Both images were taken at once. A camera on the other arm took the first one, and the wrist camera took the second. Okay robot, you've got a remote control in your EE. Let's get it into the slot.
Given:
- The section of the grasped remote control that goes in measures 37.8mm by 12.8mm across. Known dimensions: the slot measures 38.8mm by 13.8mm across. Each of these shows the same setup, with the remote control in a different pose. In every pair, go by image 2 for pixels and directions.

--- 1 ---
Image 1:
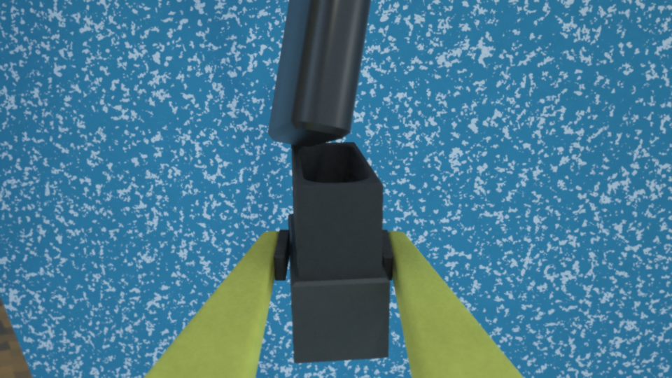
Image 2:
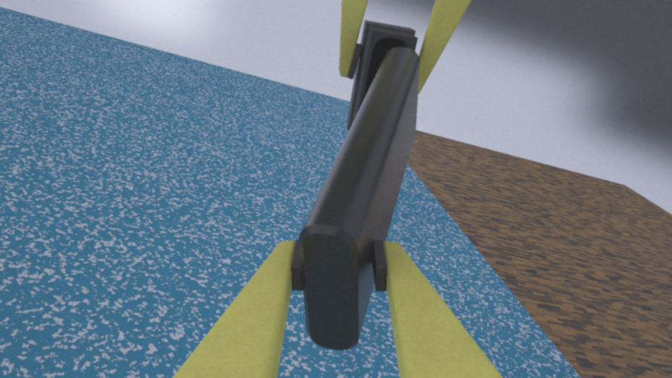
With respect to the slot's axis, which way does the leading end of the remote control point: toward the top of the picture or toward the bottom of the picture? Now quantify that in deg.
15 deg up
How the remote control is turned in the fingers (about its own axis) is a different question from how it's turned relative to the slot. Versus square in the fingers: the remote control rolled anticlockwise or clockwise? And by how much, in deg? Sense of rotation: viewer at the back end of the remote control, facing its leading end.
2 deg anticlockwise
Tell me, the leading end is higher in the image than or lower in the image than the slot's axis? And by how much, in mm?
0.8 mm lower
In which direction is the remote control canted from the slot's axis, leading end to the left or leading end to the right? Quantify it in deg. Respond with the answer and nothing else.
14 deg right
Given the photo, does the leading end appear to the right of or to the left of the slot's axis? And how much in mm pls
6.0 mm right
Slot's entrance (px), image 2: (383, 90)
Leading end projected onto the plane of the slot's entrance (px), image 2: (399, 92)
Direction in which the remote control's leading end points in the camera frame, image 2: [0.25, -0.55, 0.80]

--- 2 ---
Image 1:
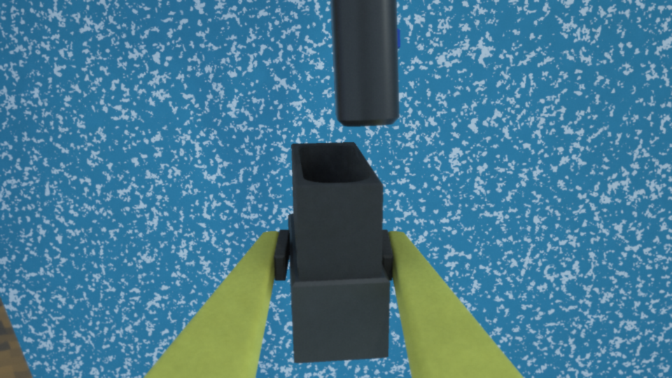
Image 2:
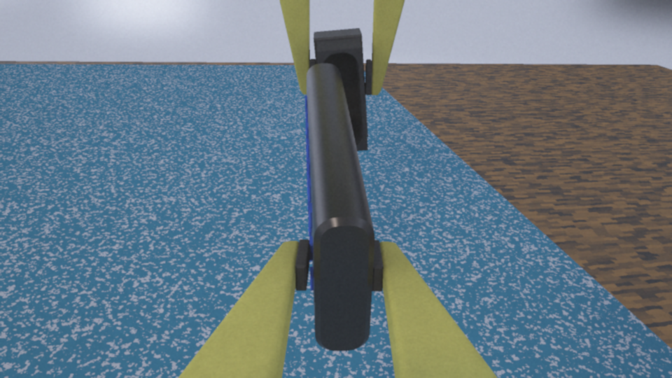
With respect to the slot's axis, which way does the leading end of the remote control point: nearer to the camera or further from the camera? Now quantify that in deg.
6 deg nearer
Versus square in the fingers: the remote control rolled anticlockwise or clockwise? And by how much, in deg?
0 deg
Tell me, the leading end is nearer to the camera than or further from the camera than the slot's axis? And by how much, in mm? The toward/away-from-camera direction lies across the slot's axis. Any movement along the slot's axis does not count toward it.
0.1 mm further
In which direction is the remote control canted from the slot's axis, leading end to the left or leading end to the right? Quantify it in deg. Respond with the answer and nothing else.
2 deg left
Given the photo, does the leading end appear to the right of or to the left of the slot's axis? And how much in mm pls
7.9 mm left
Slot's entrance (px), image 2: (343, 102)
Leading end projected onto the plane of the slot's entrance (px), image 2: (323, 104)
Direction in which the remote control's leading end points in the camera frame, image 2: [-0.06, -0.50, 0.87]

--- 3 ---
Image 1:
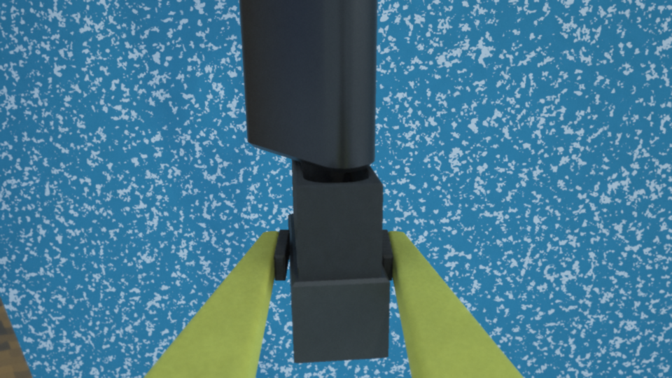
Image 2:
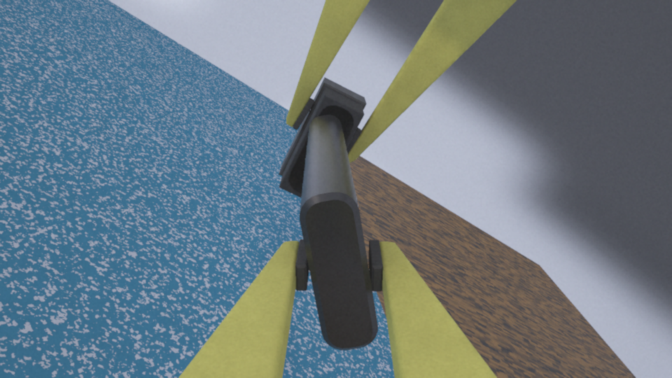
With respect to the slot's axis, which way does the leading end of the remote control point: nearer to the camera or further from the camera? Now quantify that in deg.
2 deg further
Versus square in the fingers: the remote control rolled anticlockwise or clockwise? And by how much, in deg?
10 deg anticlockwise
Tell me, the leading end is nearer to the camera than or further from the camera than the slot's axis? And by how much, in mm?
3.4 mm further
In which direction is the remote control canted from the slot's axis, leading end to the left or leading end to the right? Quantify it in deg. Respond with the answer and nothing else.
1 deg left
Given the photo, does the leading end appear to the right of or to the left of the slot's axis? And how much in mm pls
4.4 mm right
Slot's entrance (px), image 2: (320, 152)
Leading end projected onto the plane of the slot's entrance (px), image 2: (331, 160)
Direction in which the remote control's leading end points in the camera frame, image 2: [-0.02, -0.28, 0.96]

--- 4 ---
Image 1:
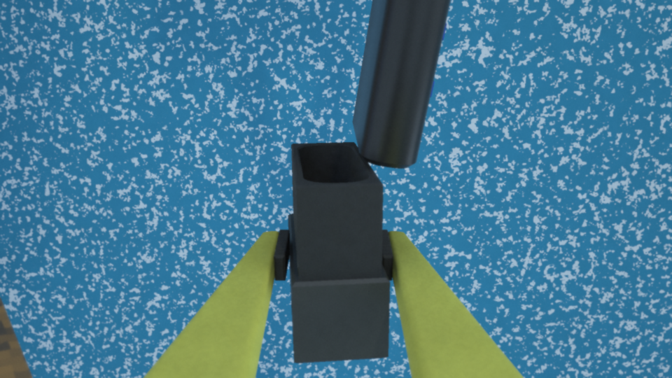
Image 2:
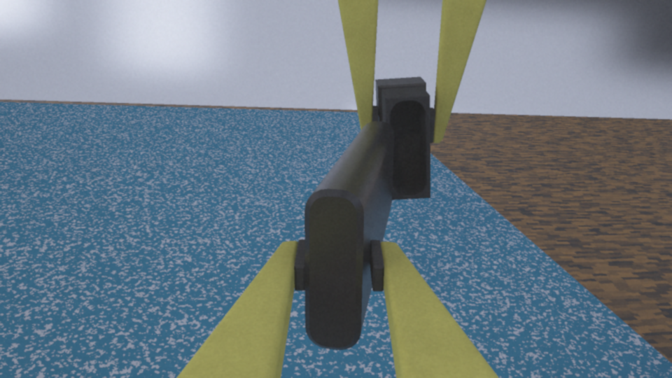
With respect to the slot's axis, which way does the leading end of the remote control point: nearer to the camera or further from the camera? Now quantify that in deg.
7 deg further
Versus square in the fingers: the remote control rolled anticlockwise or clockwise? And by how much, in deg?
0 deg
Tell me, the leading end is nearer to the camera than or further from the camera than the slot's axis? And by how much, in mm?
2.8 mm further
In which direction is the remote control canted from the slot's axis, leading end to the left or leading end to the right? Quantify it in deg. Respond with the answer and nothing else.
7 deg right
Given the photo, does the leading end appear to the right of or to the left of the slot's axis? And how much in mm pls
14.0 mm left
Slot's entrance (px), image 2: (408, 149)
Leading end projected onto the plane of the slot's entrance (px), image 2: (376, 166)
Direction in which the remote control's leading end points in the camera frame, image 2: [0.17, -0.25, 0.95]
